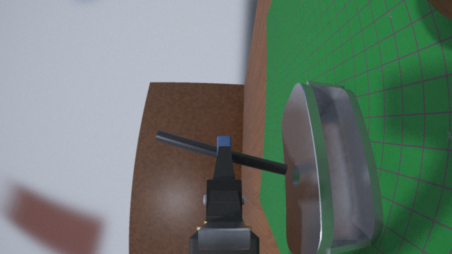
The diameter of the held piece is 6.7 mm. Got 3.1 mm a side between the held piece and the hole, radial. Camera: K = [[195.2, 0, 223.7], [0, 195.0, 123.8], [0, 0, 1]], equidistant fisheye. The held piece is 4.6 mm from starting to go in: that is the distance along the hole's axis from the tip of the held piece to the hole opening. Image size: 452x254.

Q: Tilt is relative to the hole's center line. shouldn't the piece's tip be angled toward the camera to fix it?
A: no
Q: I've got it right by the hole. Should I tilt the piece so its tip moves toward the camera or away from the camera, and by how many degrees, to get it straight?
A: Tip away from the camera, 3°
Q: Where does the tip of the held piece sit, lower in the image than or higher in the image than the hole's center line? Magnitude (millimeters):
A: 4 mm higher
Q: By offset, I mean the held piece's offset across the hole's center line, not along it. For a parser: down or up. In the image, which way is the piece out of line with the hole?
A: up
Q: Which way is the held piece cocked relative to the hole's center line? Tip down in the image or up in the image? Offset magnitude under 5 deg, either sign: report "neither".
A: Down
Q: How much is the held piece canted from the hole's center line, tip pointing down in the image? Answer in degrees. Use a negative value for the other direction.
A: 12
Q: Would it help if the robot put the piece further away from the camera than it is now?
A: No
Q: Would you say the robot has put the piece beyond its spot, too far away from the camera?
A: Yes
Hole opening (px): (295, 176)
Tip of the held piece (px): (285, 169)
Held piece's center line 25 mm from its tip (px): (245, 159)
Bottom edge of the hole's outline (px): (295, 187)
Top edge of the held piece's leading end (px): (286, 164)
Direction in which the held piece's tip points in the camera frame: [0.96, 0.24, -0.12]
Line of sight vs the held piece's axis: 76 deg
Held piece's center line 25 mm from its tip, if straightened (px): (243, 168)
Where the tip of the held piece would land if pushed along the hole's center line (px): (292, 169)
